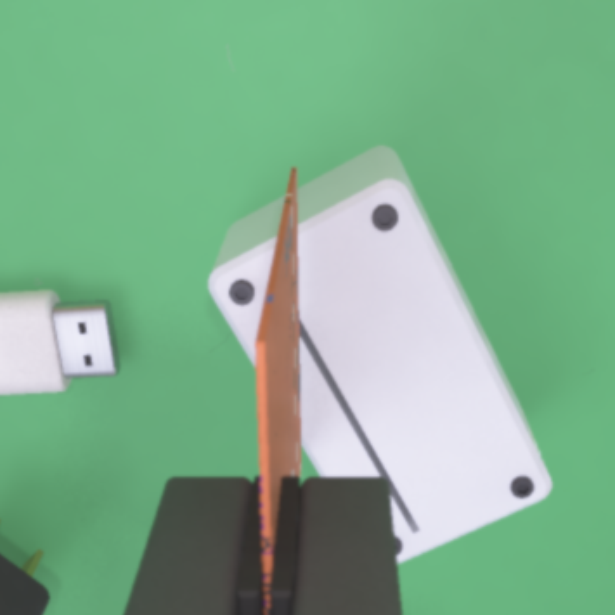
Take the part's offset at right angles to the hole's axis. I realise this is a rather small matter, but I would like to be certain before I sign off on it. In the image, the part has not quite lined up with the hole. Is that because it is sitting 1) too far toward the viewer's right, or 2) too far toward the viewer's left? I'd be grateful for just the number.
2
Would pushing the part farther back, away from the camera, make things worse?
No
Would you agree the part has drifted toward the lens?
Yes
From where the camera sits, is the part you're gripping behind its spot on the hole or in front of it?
In front
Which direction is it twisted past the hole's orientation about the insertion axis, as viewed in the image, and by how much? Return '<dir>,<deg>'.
clockwise,27.9
